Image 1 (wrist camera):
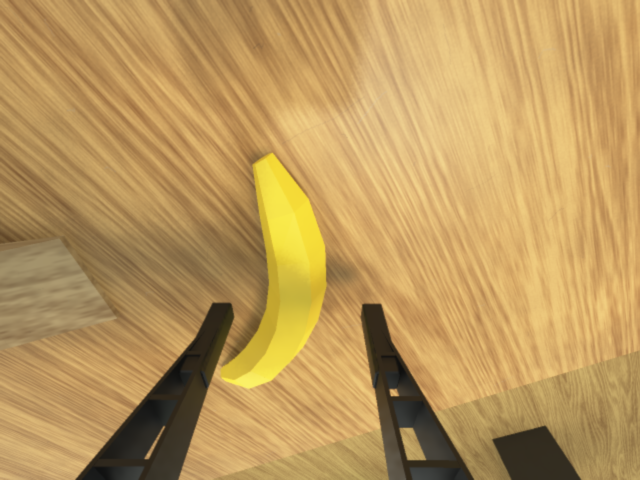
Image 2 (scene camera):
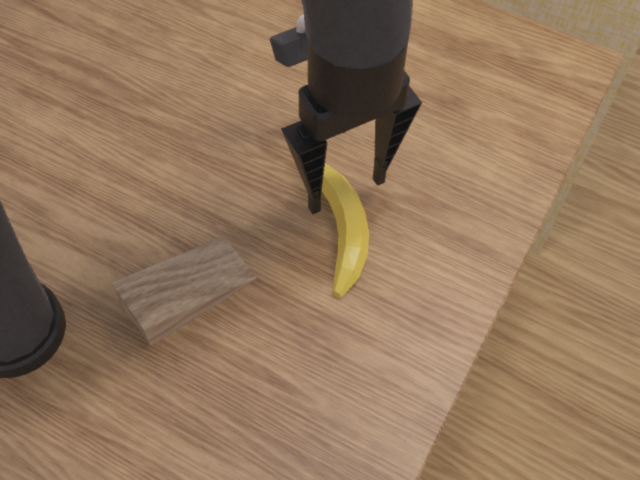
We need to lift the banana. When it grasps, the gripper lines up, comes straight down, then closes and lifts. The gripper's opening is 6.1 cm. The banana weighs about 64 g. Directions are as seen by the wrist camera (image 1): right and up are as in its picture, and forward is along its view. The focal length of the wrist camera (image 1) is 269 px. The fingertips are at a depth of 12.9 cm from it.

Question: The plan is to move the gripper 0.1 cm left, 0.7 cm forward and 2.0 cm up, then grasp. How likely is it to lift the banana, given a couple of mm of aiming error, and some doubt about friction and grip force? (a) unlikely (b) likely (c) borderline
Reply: b

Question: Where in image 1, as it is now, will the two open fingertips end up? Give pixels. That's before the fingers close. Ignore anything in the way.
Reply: (236, 267) and (357, 267)

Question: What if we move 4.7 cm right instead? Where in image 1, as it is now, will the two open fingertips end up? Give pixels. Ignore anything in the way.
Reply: (330, 310) and (458, 310)
